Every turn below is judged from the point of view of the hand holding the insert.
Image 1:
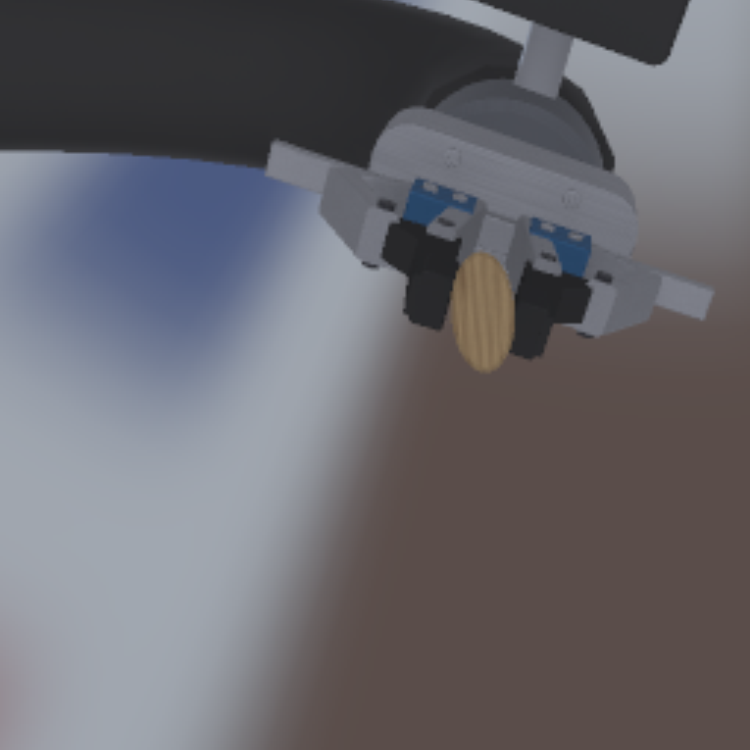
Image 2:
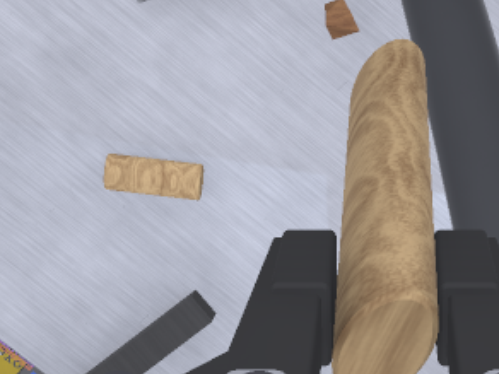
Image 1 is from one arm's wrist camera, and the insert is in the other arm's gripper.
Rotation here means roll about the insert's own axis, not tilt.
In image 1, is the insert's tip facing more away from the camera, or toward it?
toward

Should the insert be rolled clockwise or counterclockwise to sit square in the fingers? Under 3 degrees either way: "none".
counterclockwise

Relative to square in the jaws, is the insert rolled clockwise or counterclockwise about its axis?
clockwise
